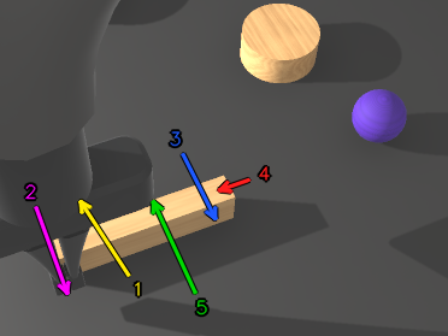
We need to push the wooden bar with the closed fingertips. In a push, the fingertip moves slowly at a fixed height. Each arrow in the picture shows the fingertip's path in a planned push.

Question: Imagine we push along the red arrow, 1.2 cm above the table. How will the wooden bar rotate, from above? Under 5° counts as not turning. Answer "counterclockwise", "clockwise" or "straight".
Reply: straight
